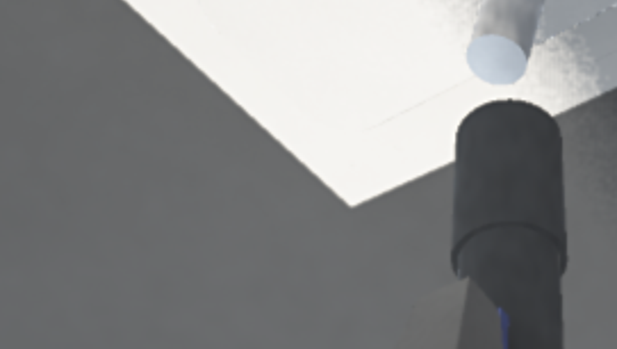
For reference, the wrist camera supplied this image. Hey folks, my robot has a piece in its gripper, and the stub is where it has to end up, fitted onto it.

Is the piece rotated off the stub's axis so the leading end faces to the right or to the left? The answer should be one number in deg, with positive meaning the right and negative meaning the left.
-11
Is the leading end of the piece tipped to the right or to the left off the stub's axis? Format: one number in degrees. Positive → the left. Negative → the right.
11
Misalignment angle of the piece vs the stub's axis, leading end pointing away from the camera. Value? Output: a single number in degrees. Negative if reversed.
5
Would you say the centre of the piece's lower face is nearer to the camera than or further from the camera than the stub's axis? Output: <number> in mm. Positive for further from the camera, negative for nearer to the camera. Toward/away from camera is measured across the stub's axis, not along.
1.9
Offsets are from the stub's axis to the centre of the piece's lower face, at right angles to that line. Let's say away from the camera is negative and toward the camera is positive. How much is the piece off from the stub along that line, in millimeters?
-1.9 mm
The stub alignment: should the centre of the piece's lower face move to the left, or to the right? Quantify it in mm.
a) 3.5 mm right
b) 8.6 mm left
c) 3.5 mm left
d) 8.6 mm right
c
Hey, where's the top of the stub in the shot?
(496, 60)
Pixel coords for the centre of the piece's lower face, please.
(508, 139)
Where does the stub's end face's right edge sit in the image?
(526, 70)
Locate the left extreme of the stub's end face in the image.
(466, 51)
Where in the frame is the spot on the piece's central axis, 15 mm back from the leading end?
(509, 243)
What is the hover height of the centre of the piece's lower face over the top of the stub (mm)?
8.8
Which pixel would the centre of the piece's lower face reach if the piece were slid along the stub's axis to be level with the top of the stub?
(523, 83)
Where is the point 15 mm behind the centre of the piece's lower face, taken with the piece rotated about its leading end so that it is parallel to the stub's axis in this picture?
(479, 246)
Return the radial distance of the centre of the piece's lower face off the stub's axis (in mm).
4.0
